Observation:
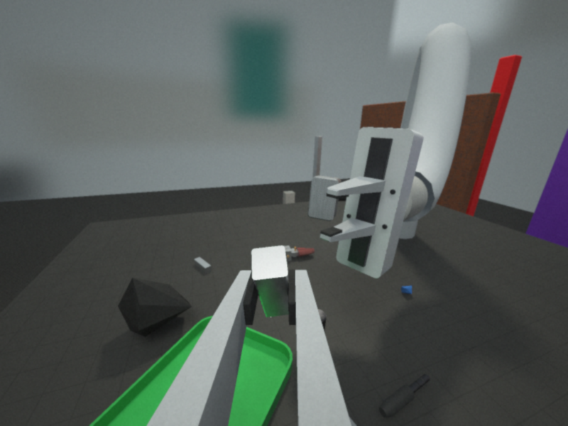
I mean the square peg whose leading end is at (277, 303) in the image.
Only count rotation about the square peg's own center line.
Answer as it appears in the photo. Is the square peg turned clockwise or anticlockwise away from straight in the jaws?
Anticlockwise
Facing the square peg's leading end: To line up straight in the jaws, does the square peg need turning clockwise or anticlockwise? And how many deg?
7° anticlockwise
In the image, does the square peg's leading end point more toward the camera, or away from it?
Away
